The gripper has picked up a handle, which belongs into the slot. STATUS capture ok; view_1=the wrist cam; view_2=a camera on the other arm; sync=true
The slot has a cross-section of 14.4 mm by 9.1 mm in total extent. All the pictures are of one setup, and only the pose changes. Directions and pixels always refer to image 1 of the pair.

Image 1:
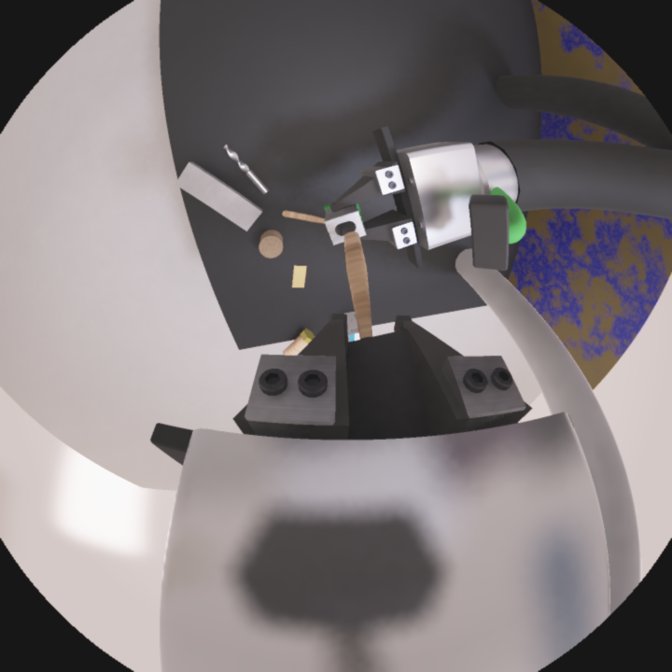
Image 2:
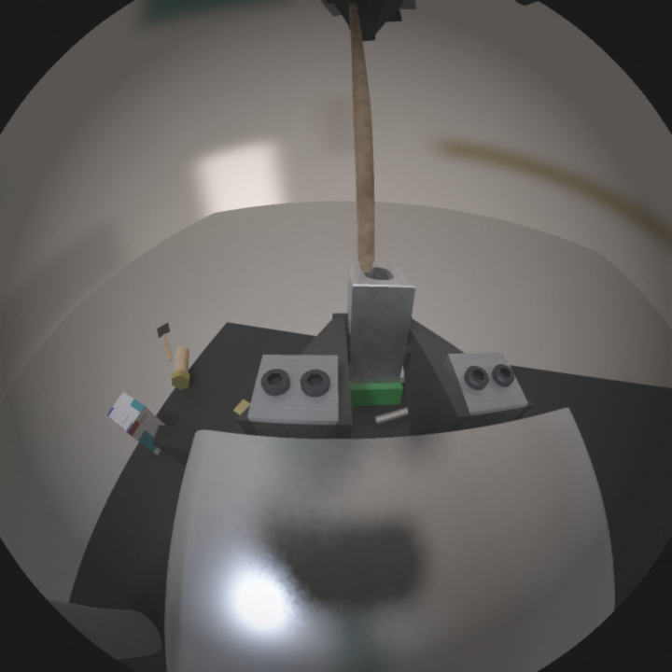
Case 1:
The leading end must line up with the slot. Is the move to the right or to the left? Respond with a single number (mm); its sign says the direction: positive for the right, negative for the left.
-3.1
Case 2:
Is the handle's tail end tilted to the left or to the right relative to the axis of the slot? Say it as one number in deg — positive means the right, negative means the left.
0
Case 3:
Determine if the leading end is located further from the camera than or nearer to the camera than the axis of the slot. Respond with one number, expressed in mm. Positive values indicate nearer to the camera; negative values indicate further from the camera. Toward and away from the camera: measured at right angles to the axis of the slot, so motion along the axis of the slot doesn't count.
-3.8
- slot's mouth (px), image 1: (345, 228)

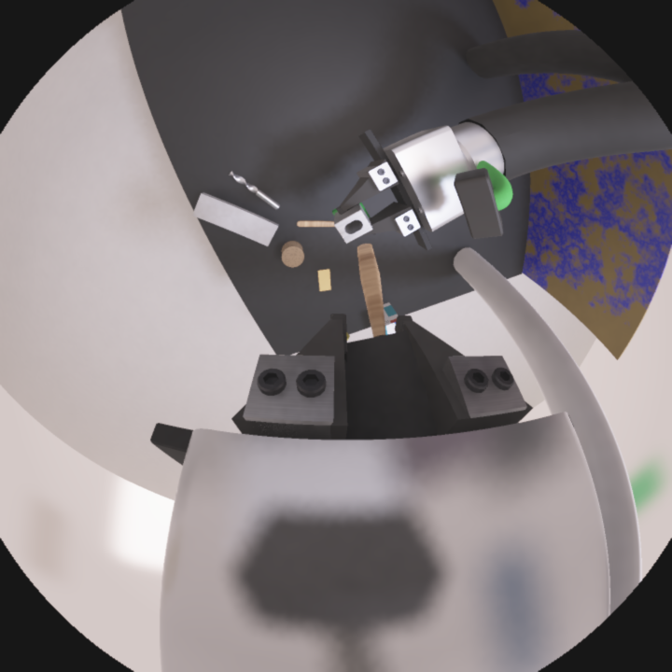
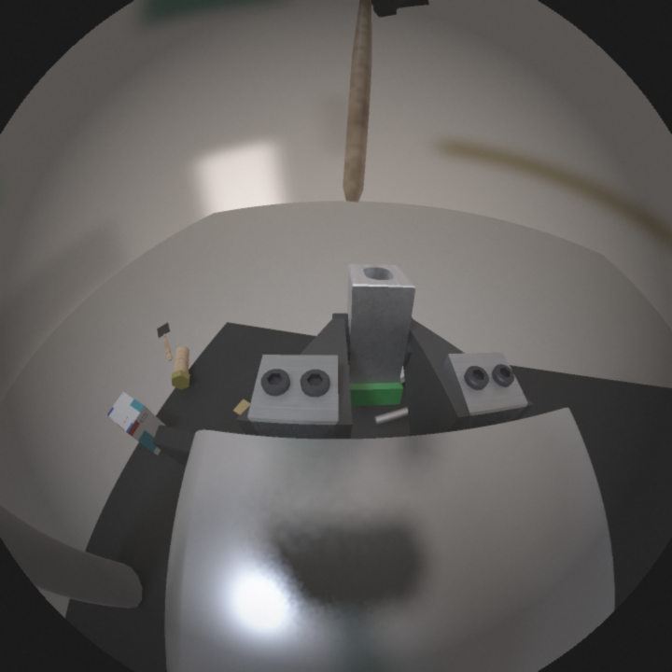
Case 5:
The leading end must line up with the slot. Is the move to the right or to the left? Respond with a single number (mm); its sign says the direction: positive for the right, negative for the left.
-4.5
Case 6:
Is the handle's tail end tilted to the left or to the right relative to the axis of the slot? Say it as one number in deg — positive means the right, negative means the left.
-1
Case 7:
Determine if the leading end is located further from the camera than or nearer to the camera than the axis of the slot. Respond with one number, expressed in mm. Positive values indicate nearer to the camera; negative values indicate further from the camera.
-7.8
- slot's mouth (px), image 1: (353, 227)

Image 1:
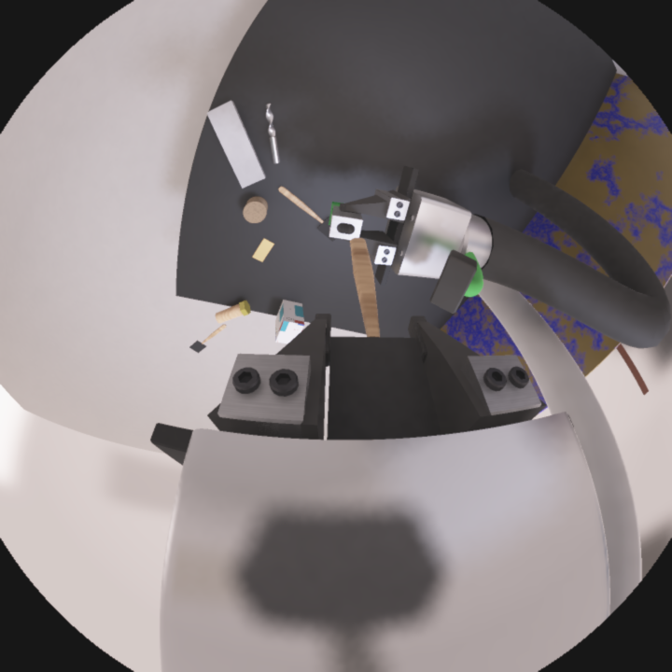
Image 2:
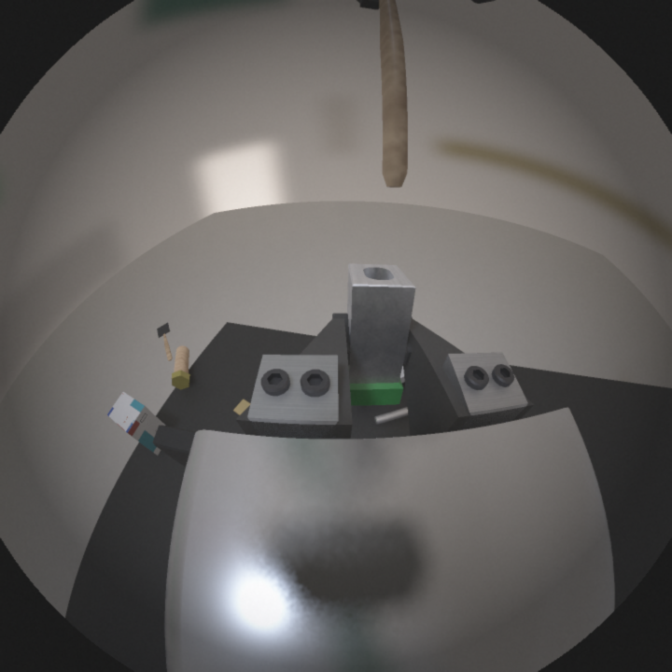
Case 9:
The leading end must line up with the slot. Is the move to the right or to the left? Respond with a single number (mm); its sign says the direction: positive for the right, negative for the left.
-7.0
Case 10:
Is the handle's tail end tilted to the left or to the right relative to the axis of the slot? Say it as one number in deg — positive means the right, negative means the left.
0
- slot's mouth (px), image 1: (345, 228)

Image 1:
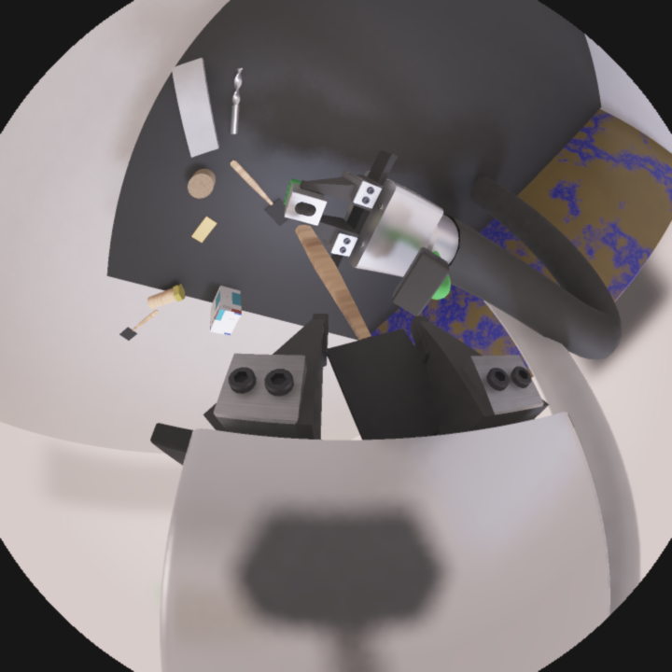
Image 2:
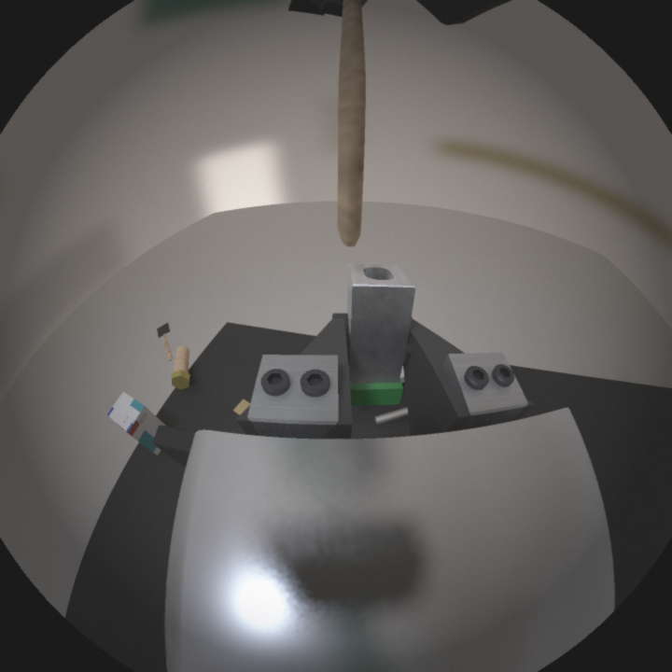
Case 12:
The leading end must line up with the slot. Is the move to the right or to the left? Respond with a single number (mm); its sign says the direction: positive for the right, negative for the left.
3.8
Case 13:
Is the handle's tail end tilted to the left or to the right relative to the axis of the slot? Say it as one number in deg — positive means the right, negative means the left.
11
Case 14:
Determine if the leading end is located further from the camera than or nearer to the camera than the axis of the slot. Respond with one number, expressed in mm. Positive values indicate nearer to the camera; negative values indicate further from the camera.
-9.0
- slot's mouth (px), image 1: (305, 209)

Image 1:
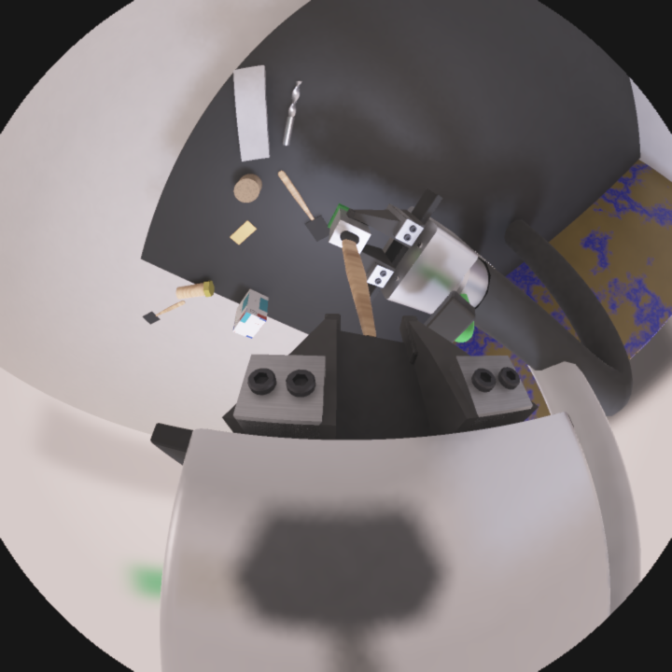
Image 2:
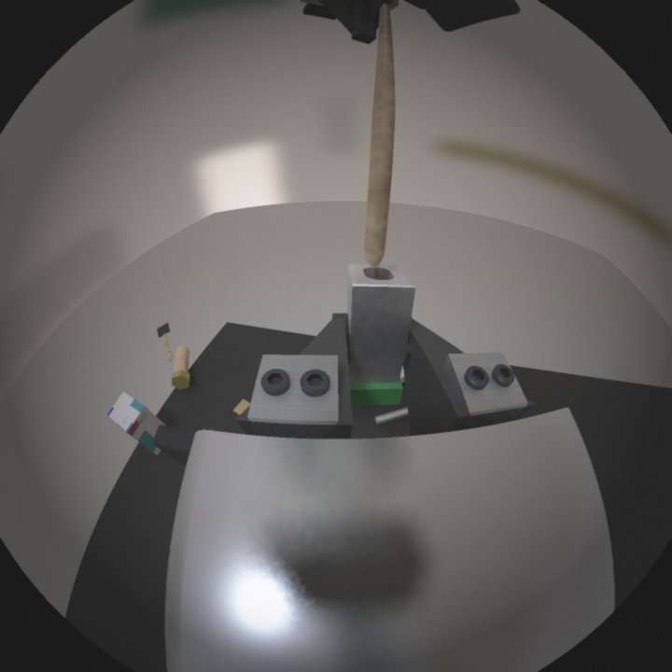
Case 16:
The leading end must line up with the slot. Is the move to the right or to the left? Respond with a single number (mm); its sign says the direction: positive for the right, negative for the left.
1.3
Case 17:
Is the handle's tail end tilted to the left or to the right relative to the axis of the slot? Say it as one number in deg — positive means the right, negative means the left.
3
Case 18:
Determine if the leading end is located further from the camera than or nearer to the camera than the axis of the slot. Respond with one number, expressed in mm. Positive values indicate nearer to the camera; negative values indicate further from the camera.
-1.5
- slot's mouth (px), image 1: (349, 238)

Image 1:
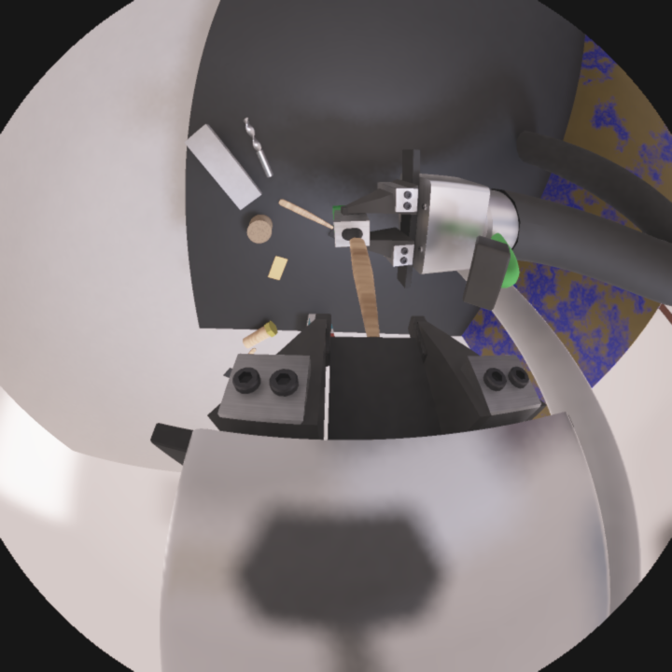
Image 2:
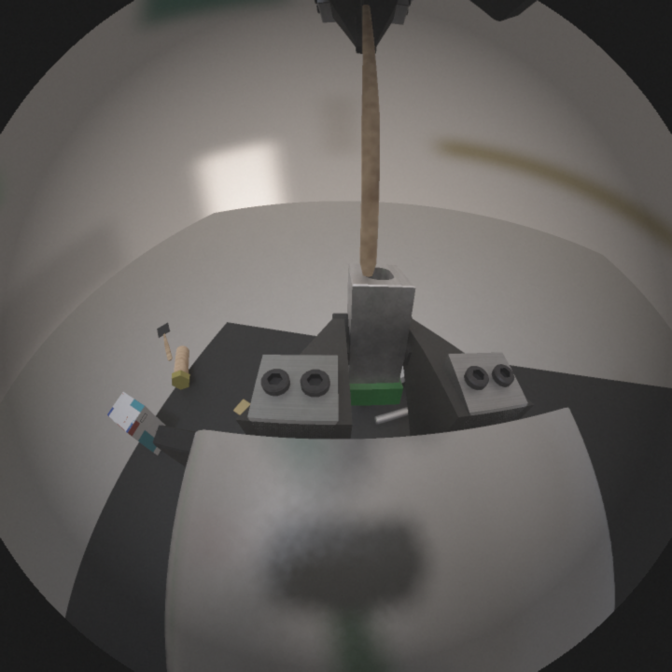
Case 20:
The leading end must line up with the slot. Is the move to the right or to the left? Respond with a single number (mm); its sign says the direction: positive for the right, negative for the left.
-2.4
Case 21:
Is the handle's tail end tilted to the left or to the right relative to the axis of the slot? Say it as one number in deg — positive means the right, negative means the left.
0
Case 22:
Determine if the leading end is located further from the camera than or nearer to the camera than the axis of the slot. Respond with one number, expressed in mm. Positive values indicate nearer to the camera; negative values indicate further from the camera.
-4.3
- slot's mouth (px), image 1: (352, 234)
